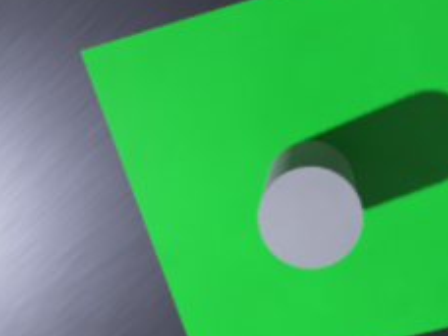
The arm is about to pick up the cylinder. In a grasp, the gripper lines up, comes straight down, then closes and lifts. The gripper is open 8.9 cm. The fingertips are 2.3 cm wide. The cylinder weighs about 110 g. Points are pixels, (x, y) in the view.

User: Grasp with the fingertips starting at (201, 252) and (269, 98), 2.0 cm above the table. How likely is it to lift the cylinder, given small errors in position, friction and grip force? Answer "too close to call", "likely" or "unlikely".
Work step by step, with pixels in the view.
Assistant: Way in: clear.
Between the pads: nothing. They close 0.4 cm to the side of it.
Answer: unlikely
